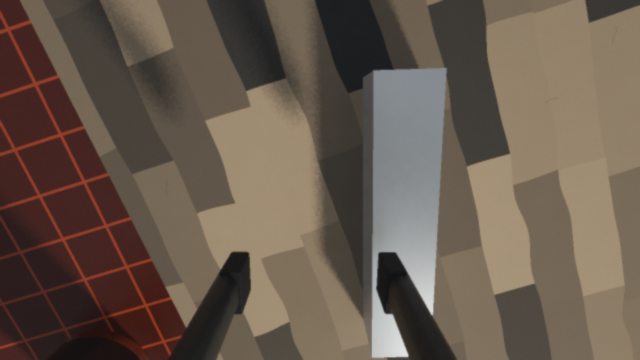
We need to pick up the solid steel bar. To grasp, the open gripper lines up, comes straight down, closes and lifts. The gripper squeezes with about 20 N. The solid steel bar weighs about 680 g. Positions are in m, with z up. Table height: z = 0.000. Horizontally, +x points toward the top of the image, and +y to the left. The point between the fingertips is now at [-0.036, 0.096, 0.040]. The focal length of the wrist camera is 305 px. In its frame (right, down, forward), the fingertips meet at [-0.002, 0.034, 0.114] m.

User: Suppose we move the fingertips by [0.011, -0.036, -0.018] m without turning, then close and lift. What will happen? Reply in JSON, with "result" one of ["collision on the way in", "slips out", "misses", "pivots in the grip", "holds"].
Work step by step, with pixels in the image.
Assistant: Open fingertips: [344, 225] and [455, 225]
Their height above the table: 0.022 m
Way in: clear.
The fingers overlap it by 0.003 m from their tips.
Width at the pads: 0.027 m
Once gripped, the pads press on it head-on.
Weight: about 680 g
Center of mass: [396, 217], 0.001 m horizontally from the middle of where it's gripped
The pads can hold that.
Answer: {"result": "holds"}
